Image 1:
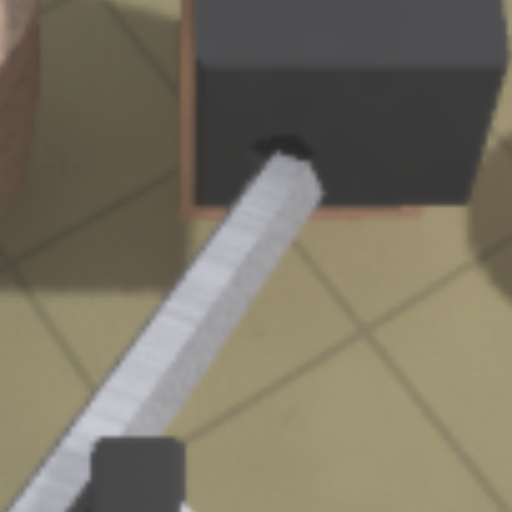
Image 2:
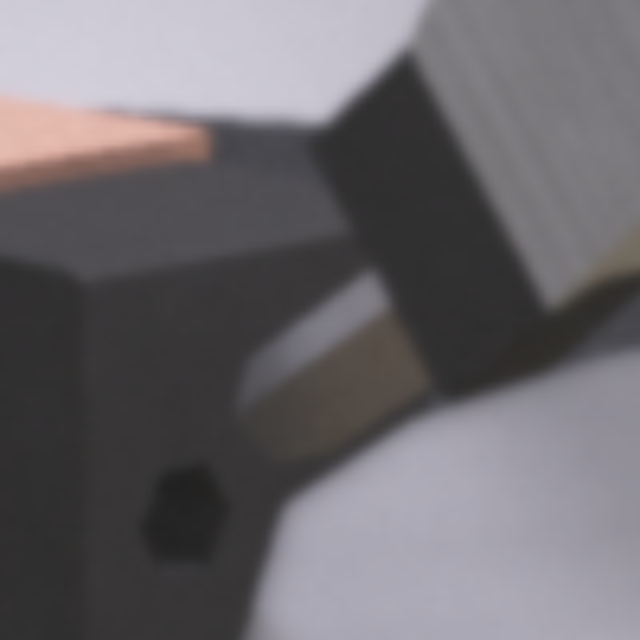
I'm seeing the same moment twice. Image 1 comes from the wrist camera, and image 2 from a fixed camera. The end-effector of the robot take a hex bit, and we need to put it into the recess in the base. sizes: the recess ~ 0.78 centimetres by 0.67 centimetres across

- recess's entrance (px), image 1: x=280, y=153
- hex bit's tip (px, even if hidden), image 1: x=290, y=181
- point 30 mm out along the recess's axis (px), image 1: x=289, y=408
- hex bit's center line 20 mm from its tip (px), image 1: x=213, y=290
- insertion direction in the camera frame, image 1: [0.00, -0.81, 0.58]
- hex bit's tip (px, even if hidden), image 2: x=286, y=407
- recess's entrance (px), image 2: x=184, y=520
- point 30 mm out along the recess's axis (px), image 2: x=542, y=605
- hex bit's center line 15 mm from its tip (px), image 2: x=362, y=355
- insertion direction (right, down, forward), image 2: [-0.73, -0.14, 0.67]
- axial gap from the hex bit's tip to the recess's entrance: 8.6 mm
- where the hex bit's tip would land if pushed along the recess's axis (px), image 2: x=188, y=385
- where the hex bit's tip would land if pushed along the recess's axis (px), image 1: x=287, y=110
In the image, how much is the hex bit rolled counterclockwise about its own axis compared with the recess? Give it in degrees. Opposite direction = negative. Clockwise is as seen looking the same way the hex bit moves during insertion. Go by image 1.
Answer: 0
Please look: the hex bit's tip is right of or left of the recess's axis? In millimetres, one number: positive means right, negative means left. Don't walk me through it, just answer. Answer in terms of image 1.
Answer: +1.0
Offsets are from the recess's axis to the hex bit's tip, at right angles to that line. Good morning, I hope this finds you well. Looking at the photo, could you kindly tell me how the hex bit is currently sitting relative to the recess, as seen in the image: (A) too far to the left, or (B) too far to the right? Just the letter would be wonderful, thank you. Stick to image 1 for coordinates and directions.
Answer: B
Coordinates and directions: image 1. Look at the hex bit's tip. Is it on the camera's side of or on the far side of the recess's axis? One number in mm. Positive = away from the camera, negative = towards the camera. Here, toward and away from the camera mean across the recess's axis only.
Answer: -8.4
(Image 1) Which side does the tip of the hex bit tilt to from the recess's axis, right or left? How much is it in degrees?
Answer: 22° right
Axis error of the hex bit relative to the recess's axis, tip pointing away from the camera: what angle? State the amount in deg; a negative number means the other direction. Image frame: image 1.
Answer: +27
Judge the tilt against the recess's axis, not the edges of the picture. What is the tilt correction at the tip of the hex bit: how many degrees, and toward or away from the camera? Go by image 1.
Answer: 27° toward the camera
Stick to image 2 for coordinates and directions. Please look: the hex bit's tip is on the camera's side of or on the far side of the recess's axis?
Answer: camera's side
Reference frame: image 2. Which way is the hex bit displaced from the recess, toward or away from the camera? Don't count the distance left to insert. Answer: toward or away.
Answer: toward
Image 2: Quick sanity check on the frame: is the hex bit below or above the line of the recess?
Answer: Above
